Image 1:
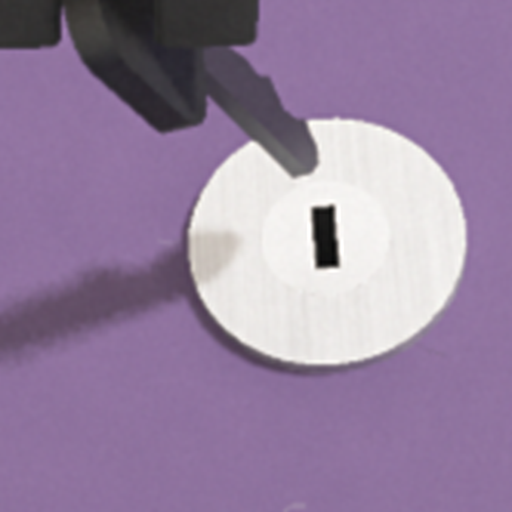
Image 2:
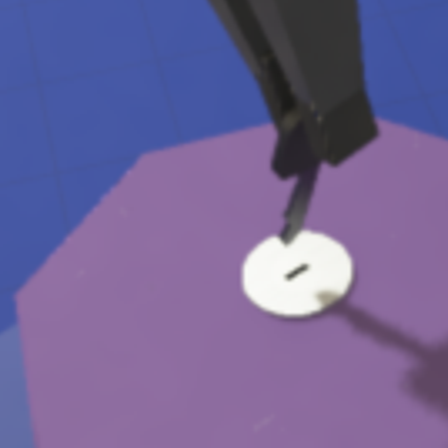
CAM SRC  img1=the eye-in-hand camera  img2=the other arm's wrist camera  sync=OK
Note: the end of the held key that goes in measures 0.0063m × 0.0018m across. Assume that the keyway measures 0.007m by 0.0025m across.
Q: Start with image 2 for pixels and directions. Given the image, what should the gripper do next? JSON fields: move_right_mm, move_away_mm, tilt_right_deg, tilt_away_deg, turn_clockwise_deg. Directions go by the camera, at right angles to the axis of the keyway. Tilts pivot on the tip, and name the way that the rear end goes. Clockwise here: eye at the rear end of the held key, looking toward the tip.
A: {"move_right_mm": 1.7, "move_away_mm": 1.0, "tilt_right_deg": -14, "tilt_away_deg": 8, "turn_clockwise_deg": 0}
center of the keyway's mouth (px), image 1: (325,236)
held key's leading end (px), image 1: (309,156)
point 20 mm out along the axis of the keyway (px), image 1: (300,127)
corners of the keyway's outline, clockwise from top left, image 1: (309,206), (335,203), (341,268), (314,270)
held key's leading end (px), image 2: (285,243)
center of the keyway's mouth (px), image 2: (296,272)
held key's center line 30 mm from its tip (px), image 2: (309,162)
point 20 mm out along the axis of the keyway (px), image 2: (289,215)
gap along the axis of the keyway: 12 mm
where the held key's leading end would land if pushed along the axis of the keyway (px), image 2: (290,275)
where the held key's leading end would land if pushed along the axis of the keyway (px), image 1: (323,219)
